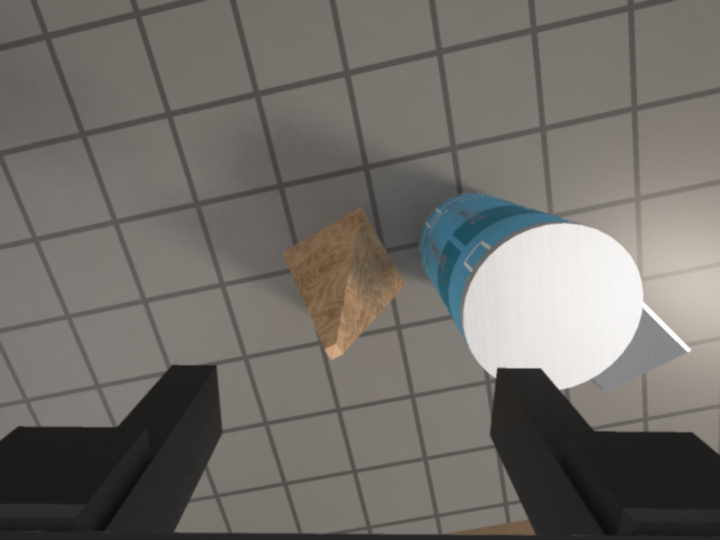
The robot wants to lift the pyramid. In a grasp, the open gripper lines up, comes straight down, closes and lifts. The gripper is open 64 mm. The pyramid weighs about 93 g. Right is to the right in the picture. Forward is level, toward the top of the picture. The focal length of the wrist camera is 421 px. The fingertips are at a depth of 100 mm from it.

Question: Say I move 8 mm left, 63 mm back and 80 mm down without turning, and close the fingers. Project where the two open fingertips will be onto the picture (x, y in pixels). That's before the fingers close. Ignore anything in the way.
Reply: (270, 419) and (408, 420)

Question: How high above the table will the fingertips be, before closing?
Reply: 99 mm

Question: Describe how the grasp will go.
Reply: The fingers miss it, and close on air.

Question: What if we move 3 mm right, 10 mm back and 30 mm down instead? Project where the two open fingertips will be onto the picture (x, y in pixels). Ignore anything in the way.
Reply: (265, 369) and (469, 371)

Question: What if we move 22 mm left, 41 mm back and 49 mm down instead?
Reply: (214, 419) and (384, 420)

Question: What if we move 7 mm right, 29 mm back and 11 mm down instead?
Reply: (269, 465) and (496, 466)

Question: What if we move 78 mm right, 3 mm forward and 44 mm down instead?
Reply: (494, 314) and (683, 316)

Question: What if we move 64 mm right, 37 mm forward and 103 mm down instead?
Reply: (428, 196) and (570, 197)

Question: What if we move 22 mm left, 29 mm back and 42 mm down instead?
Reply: (203, 402) and (384, 404)

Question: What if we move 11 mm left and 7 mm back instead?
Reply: (178, 420) and (442, 422)
